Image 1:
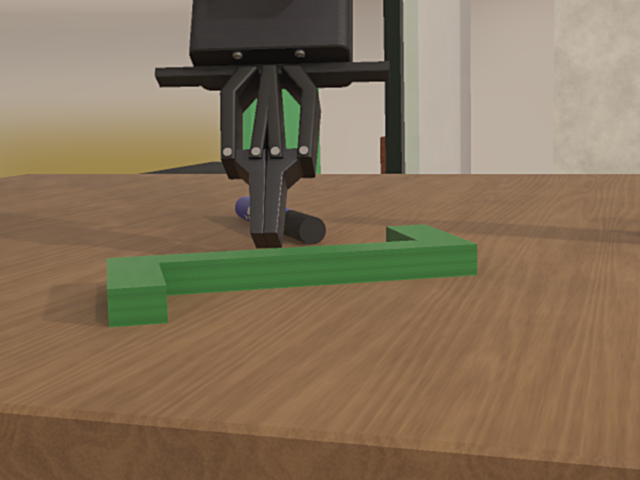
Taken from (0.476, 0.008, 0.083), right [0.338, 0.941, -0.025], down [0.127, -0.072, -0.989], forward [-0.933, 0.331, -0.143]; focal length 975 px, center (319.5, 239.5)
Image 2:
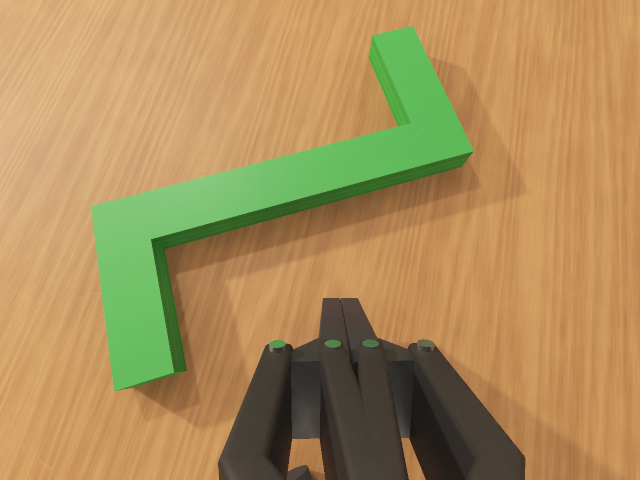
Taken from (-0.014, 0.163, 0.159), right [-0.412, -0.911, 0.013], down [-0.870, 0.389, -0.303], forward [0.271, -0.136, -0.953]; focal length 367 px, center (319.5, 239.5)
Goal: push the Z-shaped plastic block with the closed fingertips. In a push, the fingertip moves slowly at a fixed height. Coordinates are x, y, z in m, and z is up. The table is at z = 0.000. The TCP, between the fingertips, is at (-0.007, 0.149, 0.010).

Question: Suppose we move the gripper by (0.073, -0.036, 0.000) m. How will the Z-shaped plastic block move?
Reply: It slides, and turns counterclockwise by about 15° (seen from above).
